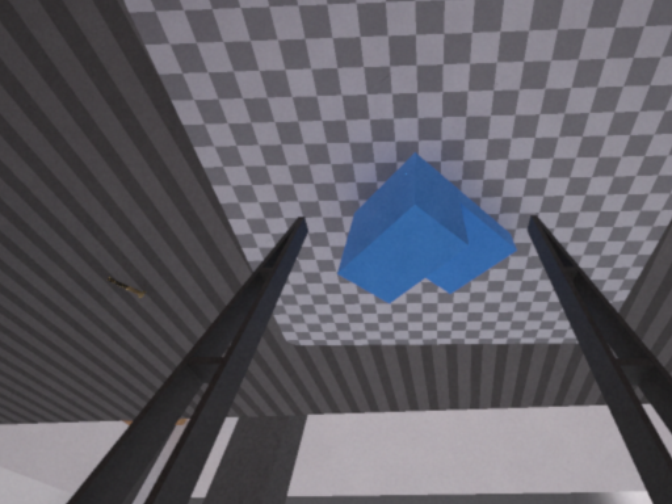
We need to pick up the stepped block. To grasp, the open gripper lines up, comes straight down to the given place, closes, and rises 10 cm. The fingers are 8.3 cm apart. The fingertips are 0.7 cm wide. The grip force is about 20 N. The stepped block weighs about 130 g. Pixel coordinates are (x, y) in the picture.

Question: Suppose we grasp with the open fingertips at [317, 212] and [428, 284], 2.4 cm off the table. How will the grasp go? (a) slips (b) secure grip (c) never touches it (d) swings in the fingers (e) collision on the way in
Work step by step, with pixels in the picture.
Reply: Way in: clear.
The fingers overlap it by 2.7 cm from their tips.
Width at the pads: 3.3 cm
Once gripped, the pads press on it head-on.
Weight: about 130 g
Center of mass: [421, 233], 2.9 cm horizontally from the middle of where it's gripped
The pads can hold that.
Answer: b
